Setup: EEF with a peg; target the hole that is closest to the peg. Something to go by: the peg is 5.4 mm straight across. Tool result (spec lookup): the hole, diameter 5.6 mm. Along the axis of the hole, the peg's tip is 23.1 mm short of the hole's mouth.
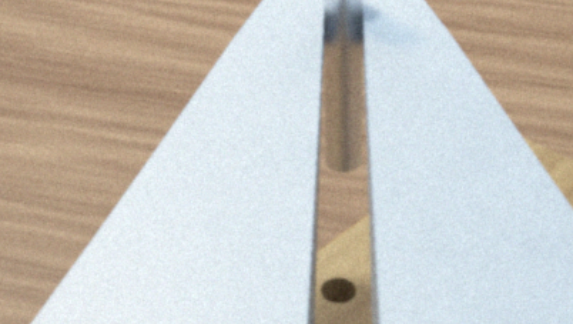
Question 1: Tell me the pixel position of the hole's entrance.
(338, 290)
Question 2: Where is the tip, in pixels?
(343, 163)
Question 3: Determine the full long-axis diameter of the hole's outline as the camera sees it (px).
36 px
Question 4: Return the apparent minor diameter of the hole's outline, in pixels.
26 px
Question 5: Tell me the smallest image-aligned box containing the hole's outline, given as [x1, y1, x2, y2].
[320, 277, 356, 303]
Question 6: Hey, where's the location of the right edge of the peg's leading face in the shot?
(358, 163)
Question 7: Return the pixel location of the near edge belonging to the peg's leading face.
(343, 172)
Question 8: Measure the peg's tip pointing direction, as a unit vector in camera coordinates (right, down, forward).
[0.00, 0.89, 0.45]
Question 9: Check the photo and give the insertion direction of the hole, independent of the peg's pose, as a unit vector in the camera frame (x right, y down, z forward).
[-0.04, 0.89, 0.45]
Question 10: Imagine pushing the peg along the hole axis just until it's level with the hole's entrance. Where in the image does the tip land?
(337, 283)
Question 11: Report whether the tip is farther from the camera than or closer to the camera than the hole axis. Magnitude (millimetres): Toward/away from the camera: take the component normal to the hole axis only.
farther, 2 mm
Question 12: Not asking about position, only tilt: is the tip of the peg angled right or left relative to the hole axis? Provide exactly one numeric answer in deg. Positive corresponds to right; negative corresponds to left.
+2
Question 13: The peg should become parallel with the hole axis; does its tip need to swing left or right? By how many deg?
left, 2°
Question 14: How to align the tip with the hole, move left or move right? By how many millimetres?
0 mm
